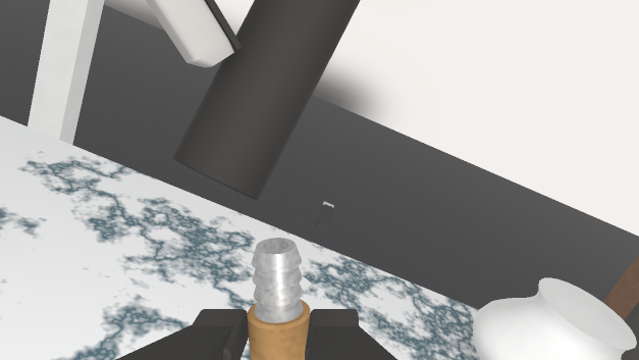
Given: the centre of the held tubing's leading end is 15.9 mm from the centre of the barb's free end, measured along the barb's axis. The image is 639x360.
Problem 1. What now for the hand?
Swing the held tubing's rear end 30° left and 17° to the near side, pivoting on its leading end. Move the held tubing 9.8 mm right and 7.0 mm to the far side. Then push it straight on.
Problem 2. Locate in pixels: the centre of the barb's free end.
(276, 245)
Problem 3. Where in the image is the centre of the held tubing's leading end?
(215, 179)
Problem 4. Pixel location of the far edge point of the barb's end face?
(274, 237)
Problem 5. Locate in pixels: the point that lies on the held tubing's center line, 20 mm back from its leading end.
(270, 73)
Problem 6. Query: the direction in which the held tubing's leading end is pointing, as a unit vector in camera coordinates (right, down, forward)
[-0.45, 0.89, -0.06]
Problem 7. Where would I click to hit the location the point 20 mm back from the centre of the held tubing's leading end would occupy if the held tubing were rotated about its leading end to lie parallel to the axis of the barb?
(205, 55)
